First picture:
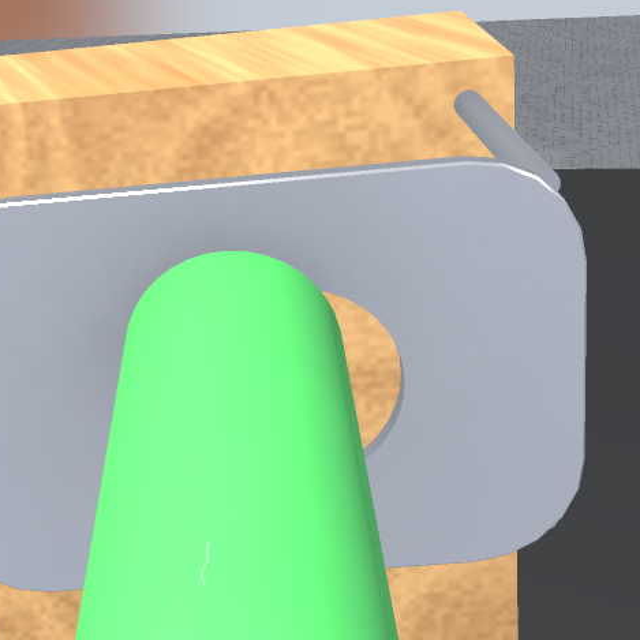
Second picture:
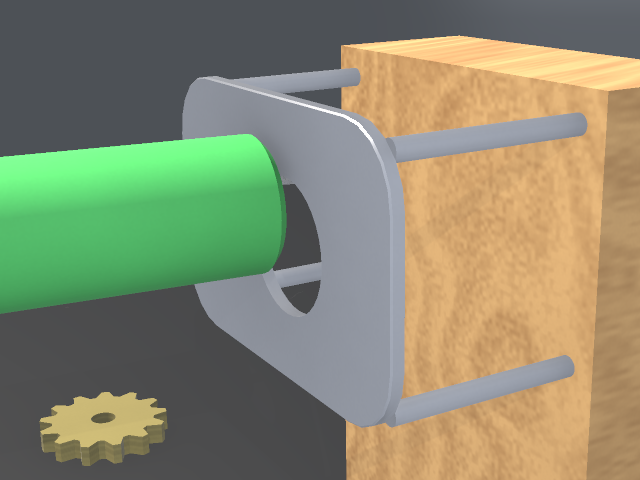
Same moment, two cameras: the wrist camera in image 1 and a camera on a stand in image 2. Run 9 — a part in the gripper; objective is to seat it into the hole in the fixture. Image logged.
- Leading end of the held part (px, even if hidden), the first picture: (232, 347)
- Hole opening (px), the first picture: (296, 388)
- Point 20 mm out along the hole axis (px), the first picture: (313, 451)
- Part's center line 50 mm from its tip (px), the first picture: (234, 518)
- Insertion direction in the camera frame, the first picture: [0.04, -0.33, 0.94]
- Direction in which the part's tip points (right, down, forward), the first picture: [0.11, -0.32, 0.94]
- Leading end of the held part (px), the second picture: (261, 203)
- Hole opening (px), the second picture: (285, 246)
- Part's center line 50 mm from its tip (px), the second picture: (40, 230)
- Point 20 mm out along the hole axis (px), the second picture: (203, 261)
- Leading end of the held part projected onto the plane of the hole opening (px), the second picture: (266, 202)
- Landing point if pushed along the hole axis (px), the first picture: (232, 344)
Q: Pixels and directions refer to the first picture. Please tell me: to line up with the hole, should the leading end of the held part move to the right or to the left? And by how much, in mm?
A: Right, 7.8 mm
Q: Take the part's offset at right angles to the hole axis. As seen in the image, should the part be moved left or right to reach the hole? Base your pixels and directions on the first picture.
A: Right
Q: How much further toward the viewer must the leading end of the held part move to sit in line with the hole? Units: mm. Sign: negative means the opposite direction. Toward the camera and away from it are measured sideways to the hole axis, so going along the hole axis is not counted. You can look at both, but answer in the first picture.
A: -9.4
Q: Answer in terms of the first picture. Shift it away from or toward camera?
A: Away
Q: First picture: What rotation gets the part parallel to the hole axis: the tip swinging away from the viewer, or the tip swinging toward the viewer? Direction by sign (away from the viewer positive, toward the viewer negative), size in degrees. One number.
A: -1
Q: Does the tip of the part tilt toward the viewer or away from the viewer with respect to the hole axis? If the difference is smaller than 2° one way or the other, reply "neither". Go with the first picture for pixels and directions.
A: neither
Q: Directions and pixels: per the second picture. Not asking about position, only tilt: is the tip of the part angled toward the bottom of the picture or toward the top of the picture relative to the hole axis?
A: Down
